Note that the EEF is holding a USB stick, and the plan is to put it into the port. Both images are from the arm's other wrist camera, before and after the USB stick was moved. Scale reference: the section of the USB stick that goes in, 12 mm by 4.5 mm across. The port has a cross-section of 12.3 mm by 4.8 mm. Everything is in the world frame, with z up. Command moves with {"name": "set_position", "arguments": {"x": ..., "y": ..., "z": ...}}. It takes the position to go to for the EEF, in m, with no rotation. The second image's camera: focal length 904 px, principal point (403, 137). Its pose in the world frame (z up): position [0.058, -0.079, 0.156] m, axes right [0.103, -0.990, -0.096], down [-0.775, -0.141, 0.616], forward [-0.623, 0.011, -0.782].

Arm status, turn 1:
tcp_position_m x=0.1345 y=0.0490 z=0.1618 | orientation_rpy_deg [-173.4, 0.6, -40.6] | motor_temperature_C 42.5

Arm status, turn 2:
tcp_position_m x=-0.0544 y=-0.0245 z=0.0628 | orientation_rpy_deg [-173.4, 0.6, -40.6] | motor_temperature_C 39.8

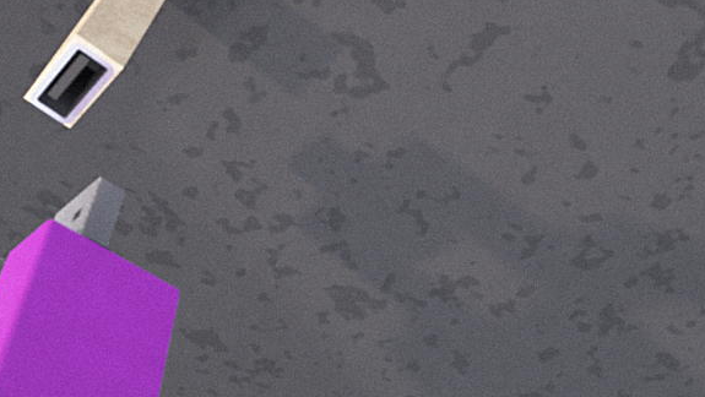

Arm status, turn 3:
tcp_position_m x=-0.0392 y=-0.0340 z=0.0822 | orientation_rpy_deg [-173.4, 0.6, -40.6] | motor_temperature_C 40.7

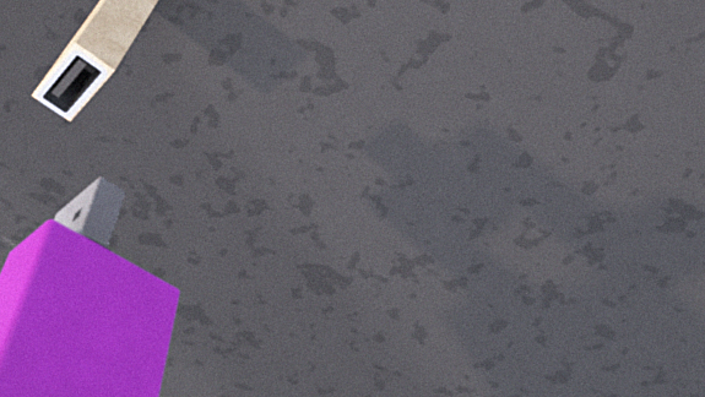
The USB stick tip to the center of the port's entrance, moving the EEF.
{"name": "set_position", "arguments": {"x": -0.0340, "y": -0.0236, "z": 0.0613}}

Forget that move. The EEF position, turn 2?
x=-0.0544 y=-0.0245 z=0.0628

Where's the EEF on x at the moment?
-0.0392 m

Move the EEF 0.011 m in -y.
{"name": "set_position", "arguments": {"x": -0.0392, "y": -0.0450, "z": 0.0822}}
